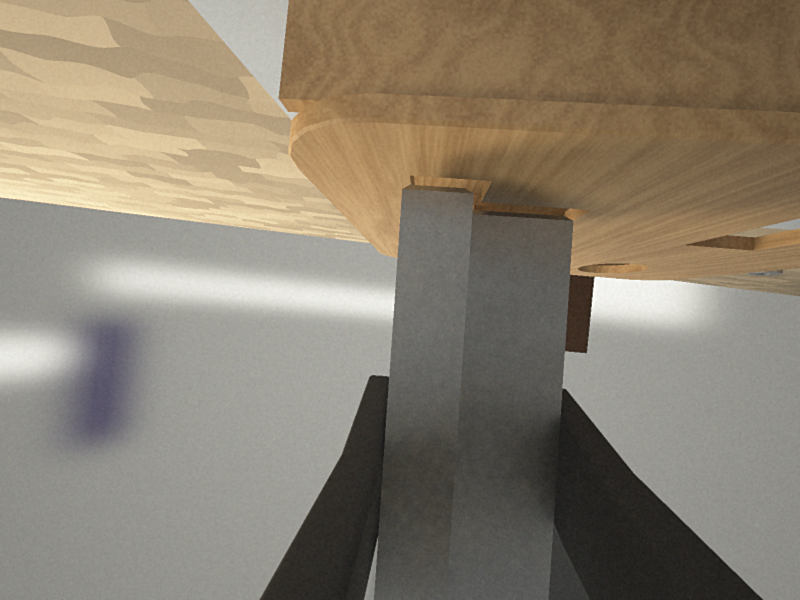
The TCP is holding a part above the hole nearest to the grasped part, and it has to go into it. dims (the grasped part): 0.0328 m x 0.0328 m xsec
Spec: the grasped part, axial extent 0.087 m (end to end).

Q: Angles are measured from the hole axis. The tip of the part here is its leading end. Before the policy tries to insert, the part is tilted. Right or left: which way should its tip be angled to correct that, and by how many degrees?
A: Right, 2.0 degrees

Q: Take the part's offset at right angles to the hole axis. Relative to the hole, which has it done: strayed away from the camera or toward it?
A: toward

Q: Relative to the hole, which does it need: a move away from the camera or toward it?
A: away

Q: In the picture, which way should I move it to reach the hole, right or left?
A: right

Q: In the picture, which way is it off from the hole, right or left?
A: left

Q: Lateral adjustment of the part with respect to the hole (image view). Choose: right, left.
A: Right
